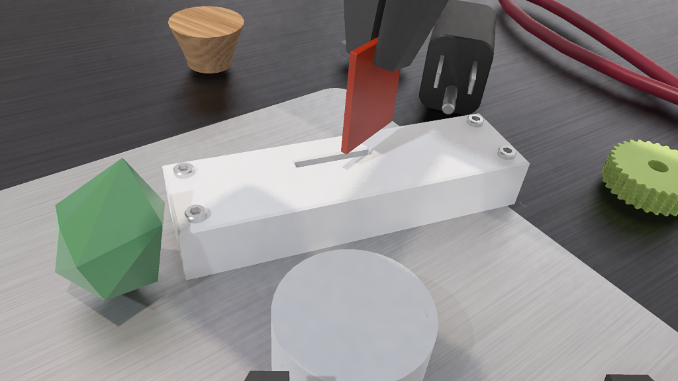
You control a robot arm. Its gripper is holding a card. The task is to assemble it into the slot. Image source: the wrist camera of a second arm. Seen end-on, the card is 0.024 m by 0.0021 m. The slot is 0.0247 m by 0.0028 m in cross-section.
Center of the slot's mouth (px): (333, 156)
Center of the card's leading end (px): (367, 136)
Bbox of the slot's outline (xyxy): [294, 147, 372, 166]
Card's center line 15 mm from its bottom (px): (373, 93)
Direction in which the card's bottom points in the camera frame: [-0.07, 0.76, 0.65]
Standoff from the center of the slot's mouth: 6.4 mm
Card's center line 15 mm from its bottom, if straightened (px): (373, 93)
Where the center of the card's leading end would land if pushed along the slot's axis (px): (365, 153)

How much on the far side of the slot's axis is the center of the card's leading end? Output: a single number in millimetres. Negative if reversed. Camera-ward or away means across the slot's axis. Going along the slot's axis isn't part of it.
3.7

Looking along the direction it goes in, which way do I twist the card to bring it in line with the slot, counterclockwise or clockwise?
Twist it 31° clockwise.

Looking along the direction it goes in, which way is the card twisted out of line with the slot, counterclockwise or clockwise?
It's twisted 31° counterclockwise out of line.
